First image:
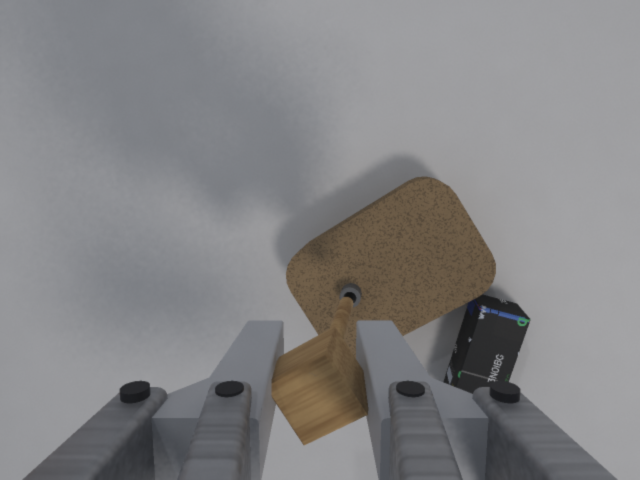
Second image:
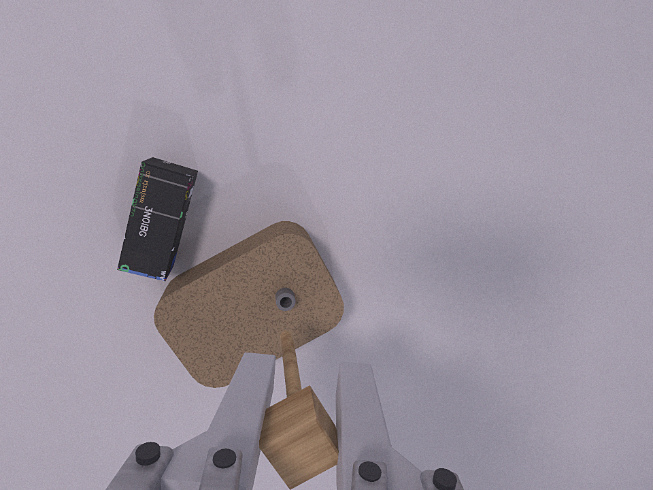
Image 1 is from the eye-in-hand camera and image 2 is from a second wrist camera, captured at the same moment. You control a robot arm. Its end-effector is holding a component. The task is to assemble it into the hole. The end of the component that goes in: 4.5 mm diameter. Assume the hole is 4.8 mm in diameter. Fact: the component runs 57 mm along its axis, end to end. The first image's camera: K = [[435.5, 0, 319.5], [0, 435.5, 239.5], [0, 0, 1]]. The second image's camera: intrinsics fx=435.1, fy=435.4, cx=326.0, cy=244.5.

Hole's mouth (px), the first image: (349, 298)
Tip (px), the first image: (346, 303)
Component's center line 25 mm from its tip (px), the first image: (336, 334)
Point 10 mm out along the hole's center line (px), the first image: (346, 307)
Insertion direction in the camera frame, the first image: [0.16, -0.18, 0.97]
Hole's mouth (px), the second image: (285, 302)
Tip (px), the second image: (286, 336)
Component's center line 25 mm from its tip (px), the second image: (292, 376)
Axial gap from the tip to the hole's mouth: 19.3 mm
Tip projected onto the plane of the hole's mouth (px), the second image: (283, 312)
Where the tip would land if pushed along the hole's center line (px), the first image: (352, 286)

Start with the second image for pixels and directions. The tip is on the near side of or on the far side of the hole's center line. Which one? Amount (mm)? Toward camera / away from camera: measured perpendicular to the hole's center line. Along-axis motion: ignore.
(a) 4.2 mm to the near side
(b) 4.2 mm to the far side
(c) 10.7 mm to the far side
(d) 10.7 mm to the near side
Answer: b

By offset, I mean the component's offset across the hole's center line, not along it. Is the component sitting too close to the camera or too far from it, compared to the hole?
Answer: Too far

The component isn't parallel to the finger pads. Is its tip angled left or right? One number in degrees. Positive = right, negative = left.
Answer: -9
